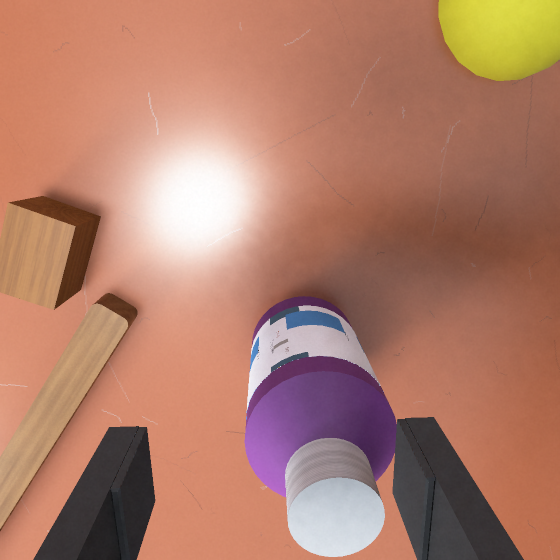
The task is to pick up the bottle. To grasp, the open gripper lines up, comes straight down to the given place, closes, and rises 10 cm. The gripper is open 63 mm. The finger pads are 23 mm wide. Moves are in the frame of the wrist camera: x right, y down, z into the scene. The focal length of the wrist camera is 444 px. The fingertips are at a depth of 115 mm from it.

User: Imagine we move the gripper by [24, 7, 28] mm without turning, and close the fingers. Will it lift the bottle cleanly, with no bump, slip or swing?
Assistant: Yes
